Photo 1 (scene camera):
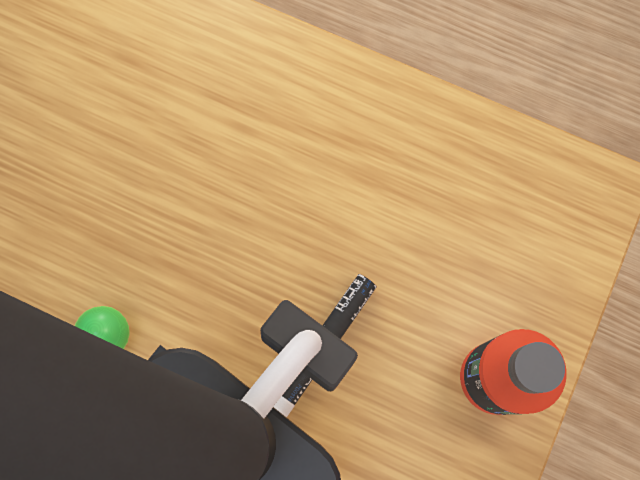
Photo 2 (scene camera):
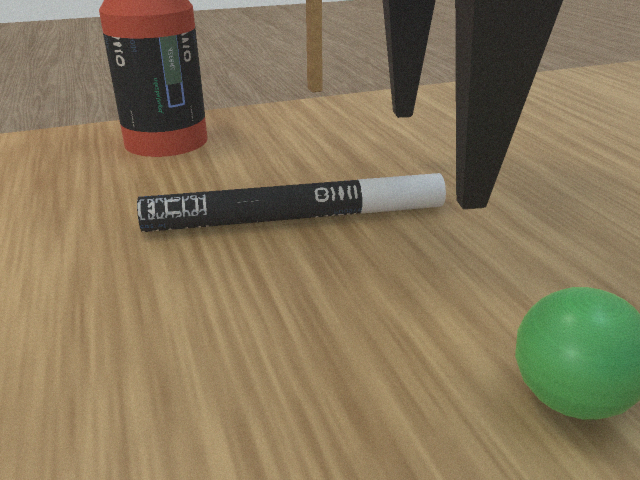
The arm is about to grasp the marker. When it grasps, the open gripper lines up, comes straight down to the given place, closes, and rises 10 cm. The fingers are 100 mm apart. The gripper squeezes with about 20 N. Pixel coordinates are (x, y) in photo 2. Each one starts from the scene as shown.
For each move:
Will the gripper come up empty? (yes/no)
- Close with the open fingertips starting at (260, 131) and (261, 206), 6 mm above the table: yes
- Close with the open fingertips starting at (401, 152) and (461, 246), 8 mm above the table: no
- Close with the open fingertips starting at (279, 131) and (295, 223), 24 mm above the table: yes
